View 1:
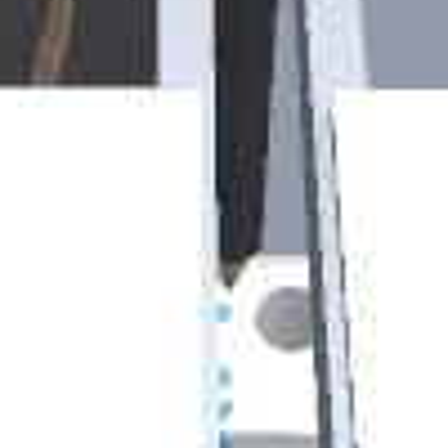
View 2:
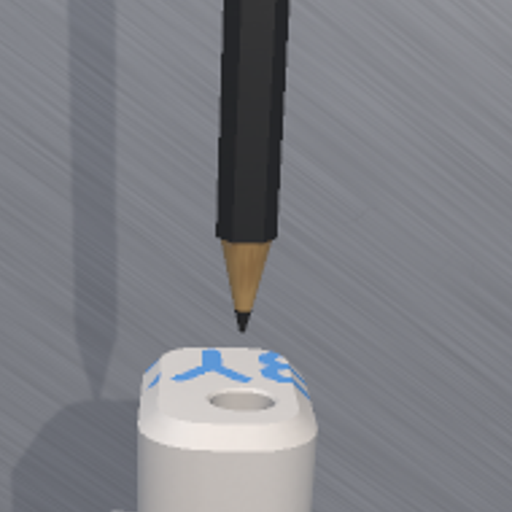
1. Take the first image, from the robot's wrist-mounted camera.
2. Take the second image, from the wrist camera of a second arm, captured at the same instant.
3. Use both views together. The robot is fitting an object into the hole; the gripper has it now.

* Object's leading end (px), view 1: (229, 287)
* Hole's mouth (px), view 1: (289, 316)
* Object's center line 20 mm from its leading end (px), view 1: (233, 187)
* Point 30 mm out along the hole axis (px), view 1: (303, 167)
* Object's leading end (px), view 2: (242, 331)
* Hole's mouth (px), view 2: (242, 398)
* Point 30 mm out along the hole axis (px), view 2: (254, 125)
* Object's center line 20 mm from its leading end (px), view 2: (249, 155)
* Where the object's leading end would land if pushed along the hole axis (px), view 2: (240, 381)
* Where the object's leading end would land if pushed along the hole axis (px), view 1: (228, 315)
